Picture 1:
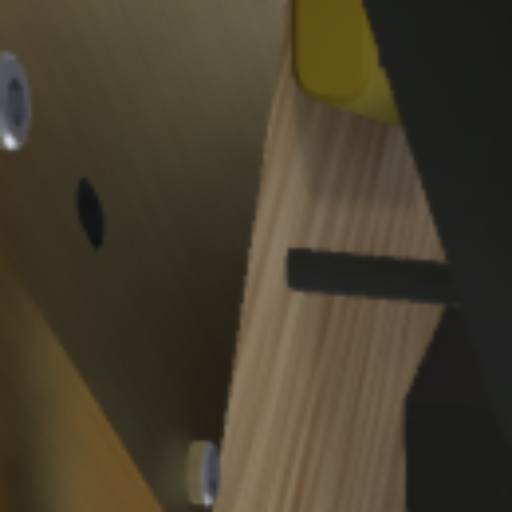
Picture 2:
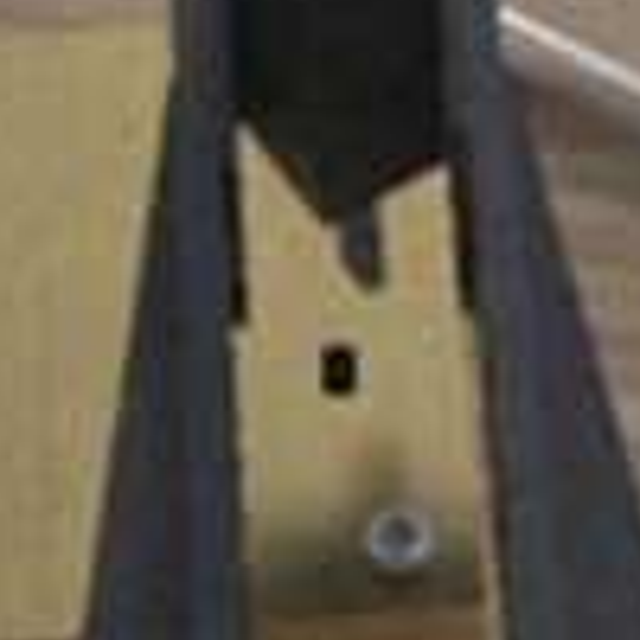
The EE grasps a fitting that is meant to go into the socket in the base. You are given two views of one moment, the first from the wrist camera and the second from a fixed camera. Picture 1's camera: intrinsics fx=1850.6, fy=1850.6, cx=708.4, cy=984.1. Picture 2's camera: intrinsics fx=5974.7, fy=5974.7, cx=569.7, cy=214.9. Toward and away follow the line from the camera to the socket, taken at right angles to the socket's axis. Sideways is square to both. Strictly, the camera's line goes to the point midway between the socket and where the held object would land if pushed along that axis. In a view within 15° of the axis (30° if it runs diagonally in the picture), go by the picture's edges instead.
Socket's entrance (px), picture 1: (90, 213)
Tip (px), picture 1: (292, 269)
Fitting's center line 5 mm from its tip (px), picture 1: (380, 277)
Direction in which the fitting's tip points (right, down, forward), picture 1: [-1.00, -0.08, -0.05]
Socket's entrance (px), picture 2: (338, 369)
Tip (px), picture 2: (364, 271)
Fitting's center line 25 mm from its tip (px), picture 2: (335, 40)
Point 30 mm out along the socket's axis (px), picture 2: (314, 114)
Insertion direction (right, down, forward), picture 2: [0.02, 0.58, 0.81]
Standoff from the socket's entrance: 11.9 mm
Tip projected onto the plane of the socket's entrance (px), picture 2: (372, 368)
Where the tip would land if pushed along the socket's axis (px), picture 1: (84, 250)
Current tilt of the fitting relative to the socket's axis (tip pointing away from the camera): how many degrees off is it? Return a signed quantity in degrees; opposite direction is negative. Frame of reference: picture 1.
-2.4
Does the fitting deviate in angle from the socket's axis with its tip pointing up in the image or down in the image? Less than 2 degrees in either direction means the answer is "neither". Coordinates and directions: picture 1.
neither
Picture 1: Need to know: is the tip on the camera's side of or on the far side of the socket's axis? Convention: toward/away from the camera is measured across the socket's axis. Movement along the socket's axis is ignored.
Camera's side
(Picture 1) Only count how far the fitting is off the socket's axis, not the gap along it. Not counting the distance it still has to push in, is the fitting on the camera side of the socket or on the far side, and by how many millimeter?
On the camera side, 1.3 mm.
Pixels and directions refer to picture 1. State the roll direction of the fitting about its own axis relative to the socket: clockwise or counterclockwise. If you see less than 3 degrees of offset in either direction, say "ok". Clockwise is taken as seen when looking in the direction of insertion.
Counterclockwise
